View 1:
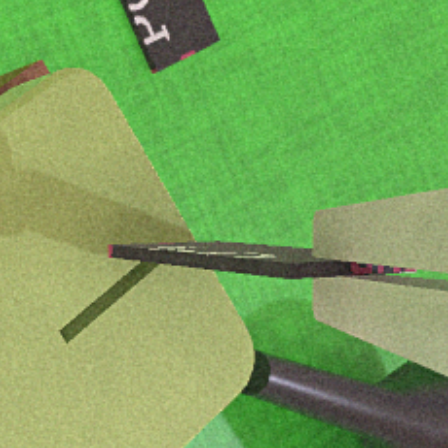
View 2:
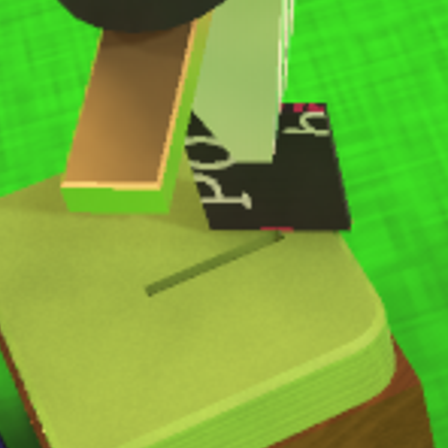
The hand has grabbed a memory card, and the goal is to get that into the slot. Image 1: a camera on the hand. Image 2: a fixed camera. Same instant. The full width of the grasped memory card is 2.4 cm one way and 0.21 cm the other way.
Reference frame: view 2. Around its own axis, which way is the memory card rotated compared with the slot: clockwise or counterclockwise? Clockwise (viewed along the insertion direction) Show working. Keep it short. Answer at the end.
Across its leading end, its midline runs from (211, 225) to (351, 227)
Matched to the slot, that would run from (215, 255) to (345, 197)
So it's rolled about 31° clockwise
So: Clockwise
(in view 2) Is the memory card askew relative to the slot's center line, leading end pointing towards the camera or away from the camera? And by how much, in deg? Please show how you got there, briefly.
If it were straight, the memory card would be seen about 44° from end-on
It's seen about 37° from end-on
Its tail end leans 44 - 37 = 7° towards the camera, so its leading end points away from the camera
So: Away, 7 degrees
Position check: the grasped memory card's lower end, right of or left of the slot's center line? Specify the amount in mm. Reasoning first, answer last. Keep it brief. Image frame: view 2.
Leading end at (281, 226), slot at (214, 262)
Gap along the axis ≈ 0.9 mm
Pushed straight in, it lands at (282, 230)
Its miss has a component of 73.8 px right
Scale that way ≈ 6.03 px/mm
Offset = 73.8 / 6.03 = 12.2 mm
So: Right, 12.2 mm
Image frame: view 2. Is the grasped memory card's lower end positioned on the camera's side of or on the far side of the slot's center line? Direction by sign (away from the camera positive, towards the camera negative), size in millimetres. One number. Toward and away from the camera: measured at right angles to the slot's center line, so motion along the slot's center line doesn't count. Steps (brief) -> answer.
View 2: leading end at (281, 226), slot at (214, 262)
View 1: leading end at (164, 248), slot at (113, 294)
Let g be the gap along the axis, d the offset away from view 2's camera, and s the offset to the right in view 2
s ≈ 12.2 mm
In view 2 it looks 2.6 mm out along the axis: 0.69 g + 0.73 d - 0.02 s = 2.6
In view 1 it looks 8.0 mm out along the axis: 0.65 g - 0.33 d + 0.69 s = 8.0
Solving: g = 0.9 mm, d = 3.0 mm
So: 3.0
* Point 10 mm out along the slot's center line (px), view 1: (159, 296)
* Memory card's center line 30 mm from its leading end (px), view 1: (341, 266)
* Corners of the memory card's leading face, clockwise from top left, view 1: (107, 244), (218, 240), (218, 252), (107, 257)
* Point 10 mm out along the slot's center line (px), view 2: (202, 222)
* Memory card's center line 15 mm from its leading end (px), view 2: (267, 172)
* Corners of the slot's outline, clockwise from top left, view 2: (143, 287), (279, 229), (284, 238), (148, 296)
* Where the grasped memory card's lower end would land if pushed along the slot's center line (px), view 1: (160, 248)
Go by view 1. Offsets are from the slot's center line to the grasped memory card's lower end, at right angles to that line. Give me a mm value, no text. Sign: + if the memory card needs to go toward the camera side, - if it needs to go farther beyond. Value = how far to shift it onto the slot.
10.1
